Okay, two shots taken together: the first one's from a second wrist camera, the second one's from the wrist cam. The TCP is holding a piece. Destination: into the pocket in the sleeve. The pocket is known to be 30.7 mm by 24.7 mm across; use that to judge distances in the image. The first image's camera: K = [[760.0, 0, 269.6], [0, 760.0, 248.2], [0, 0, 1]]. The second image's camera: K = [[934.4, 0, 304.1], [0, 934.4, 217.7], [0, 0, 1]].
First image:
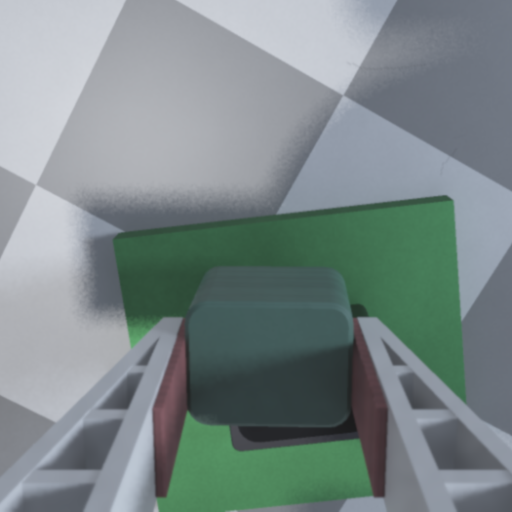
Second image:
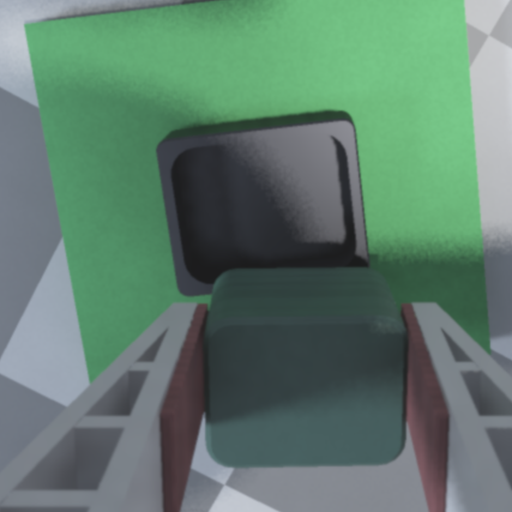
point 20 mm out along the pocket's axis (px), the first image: (305, 428)
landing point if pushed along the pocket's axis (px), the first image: (273, 306)

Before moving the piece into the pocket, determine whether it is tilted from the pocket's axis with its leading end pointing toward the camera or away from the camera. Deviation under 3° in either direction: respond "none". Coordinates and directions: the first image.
none
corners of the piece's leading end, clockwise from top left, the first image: (205, 268), (341, 270), (338, 369), (207, 368)
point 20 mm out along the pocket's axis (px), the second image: (259, 239)
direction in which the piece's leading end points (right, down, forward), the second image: [-0.04, -0.23, 0.97]
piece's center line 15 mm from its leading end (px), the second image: (303, 367)
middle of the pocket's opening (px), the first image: (301, 387)
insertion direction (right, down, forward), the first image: [0.00, -0.23, 0.97]
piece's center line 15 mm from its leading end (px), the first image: (270, 345)
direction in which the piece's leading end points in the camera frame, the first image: [0.04, -0.23, 0.97]
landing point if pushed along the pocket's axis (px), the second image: (301, 314)
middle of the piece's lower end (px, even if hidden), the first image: (273, 320)
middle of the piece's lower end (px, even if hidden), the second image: (300, 332)
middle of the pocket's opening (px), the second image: (264, 210)

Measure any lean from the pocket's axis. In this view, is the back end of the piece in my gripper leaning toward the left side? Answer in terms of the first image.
Yes

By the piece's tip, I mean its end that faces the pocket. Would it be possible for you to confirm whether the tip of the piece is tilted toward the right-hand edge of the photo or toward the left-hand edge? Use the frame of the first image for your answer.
It is tilted toward the right-hand edge.
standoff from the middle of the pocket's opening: 9 mm

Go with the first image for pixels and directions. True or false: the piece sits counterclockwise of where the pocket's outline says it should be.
False.

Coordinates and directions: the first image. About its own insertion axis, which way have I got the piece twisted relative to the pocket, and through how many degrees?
Clockwise, through 7 degrees.

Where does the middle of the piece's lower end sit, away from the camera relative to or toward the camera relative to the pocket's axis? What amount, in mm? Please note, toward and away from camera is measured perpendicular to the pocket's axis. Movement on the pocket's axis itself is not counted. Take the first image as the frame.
toward, 20 mm

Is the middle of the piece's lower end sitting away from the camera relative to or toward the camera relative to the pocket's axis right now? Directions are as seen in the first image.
toward

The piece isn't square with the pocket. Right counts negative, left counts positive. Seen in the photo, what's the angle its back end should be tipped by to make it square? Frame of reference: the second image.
2°

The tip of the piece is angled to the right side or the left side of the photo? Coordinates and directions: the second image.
It is angled to the left side.
